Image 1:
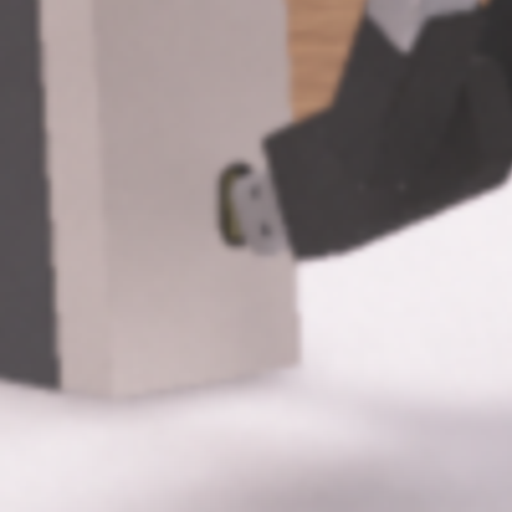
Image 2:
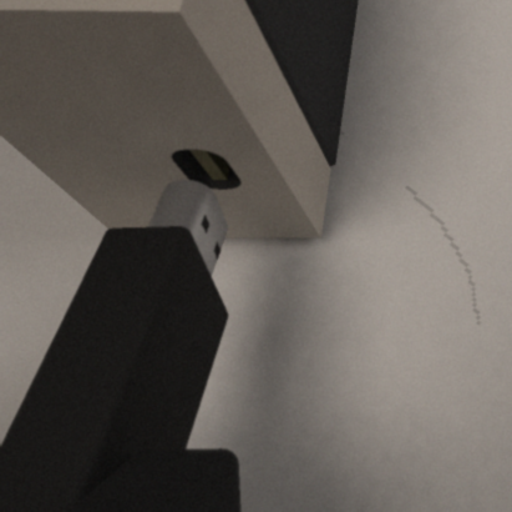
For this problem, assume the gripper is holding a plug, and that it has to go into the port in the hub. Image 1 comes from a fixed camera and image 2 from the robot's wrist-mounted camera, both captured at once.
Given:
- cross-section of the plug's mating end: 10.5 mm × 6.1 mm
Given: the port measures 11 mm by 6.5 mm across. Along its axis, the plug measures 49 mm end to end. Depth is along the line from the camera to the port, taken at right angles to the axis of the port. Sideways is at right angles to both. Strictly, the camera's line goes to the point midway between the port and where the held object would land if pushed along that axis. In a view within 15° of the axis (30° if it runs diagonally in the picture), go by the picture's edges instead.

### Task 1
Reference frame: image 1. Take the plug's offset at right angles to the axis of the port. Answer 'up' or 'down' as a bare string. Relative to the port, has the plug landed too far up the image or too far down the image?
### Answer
down
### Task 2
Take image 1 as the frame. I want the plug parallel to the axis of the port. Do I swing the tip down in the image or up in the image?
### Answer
up
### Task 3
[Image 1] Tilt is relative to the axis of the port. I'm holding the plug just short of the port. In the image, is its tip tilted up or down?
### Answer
Down
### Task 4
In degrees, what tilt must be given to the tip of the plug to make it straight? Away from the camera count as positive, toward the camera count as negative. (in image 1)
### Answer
-3°
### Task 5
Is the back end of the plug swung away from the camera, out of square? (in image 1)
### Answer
No
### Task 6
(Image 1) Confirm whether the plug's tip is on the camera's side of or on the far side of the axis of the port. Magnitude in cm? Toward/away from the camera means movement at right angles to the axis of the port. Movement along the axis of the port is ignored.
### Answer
0.04 cm to the camera's side
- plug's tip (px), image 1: (257, 217)
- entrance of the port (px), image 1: (238, 205)
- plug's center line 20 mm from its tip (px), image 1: (349, 176)
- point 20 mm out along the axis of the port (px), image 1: (334, 218)
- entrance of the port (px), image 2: (207, 170)
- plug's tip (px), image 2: (197, 209)
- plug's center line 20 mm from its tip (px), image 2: (143, 344)
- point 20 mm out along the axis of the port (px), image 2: (174, 325)
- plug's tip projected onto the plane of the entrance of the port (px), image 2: (204, 174)
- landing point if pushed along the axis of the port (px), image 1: (234, 214)
